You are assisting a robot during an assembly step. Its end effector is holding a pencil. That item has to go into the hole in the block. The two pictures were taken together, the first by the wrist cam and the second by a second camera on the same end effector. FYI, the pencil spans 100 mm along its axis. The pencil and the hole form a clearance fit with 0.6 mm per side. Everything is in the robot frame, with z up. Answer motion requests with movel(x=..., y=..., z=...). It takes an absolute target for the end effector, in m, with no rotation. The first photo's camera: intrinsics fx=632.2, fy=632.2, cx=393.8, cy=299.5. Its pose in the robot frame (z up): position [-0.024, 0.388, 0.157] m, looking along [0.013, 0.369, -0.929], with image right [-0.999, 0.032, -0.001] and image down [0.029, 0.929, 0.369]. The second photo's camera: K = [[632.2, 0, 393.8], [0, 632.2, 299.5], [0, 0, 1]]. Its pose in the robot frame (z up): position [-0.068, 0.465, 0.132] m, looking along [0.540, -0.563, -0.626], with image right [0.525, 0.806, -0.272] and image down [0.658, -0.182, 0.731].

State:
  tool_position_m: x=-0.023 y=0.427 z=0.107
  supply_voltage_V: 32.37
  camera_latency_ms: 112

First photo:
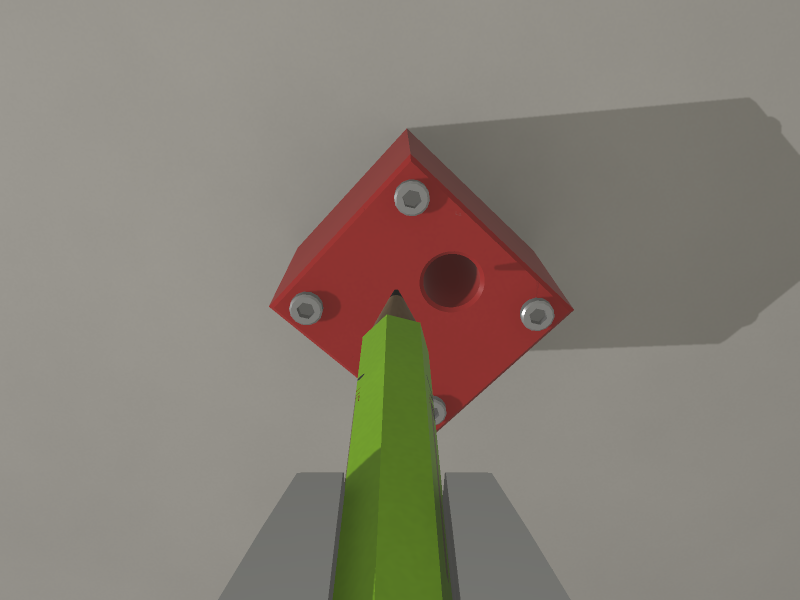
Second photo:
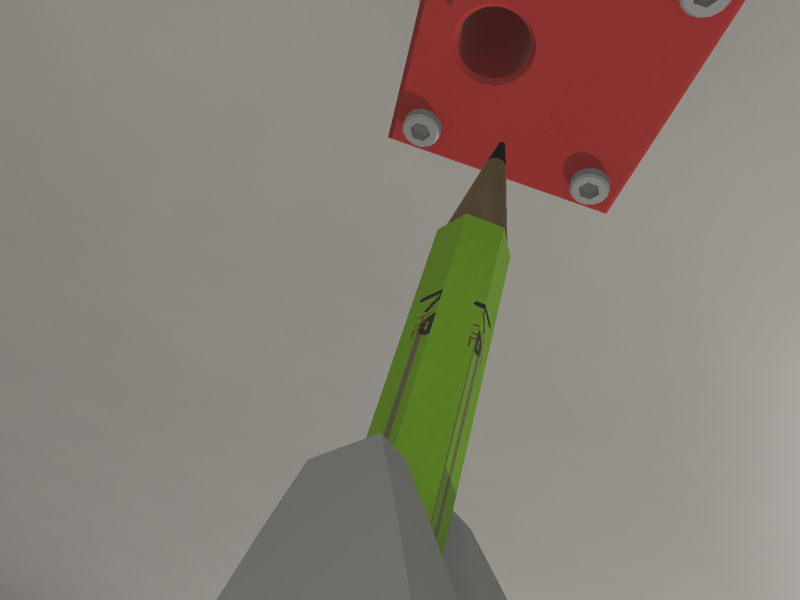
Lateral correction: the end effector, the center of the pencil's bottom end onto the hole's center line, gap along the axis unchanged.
movel(x=-0.034, y=0.429, z=0.107)
